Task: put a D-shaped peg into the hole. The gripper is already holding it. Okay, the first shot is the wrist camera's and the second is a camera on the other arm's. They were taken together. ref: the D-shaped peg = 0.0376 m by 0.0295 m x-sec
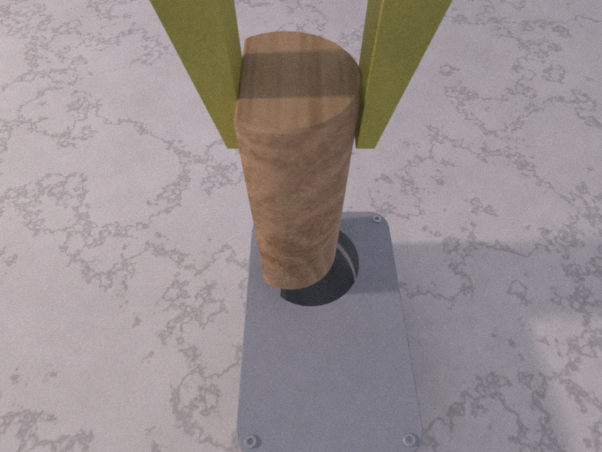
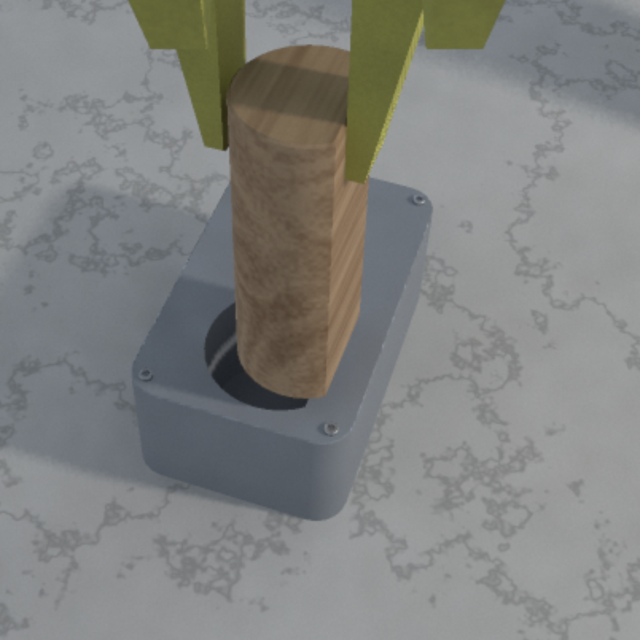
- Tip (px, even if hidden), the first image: (291, 249)
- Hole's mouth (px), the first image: (310, 261)
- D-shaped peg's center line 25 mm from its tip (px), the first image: (290, 217)
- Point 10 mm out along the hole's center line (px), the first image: (310, 249)
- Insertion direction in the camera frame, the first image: [0.03, 0.57, 0.82]
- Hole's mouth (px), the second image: (279, 348)
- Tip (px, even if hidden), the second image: (305, 346)
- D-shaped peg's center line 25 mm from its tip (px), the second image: (306, 283)
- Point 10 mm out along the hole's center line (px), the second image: (280, 326)
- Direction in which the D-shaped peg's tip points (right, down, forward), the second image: [-0.02, 0.69, 0.73]
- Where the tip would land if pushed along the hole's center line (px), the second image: (304, 361)
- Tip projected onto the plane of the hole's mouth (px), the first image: (292, 257)

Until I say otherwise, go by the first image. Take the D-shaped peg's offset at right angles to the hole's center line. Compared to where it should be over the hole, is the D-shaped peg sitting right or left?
left

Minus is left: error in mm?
-8.1 mm

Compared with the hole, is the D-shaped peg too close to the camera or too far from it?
Too far

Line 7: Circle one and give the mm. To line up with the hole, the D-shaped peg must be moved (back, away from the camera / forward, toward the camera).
Forward, toward the camera, 2.4 mm

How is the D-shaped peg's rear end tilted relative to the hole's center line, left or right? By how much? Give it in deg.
2° right

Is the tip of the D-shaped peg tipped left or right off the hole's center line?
Left

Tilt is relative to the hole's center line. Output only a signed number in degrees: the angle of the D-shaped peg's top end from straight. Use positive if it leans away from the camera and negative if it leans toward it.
-3

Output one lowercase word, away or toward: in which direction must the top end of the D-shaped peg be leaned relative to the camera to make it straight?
away
